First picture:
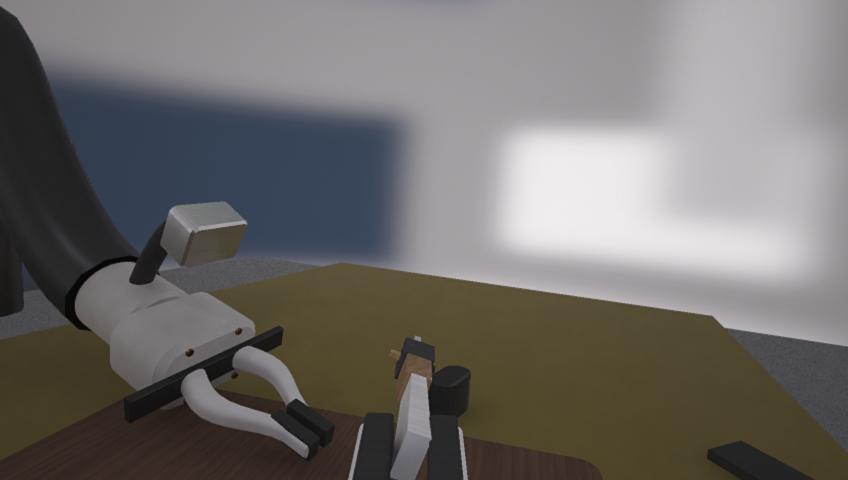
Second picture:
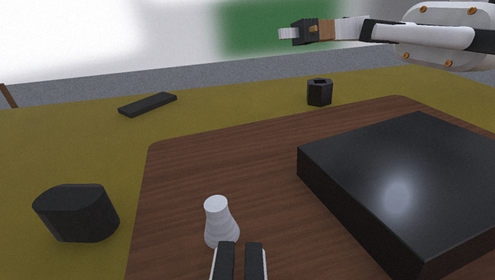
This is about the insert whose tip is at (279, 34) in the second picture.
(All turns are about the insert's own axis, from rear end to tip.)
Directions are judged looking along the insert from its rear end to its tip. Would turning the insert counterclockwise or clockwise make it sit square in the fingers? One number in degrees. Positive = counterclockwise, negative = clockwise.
18

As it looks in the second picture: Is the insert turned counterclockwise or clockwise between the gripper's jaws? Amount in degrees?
18° counterclockwise

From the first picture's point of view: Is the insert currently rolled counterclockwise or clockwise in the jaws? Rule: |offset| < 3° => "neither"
clockwise

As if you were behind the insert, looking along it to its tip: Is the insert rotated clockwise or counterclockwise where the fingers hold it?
clockwise
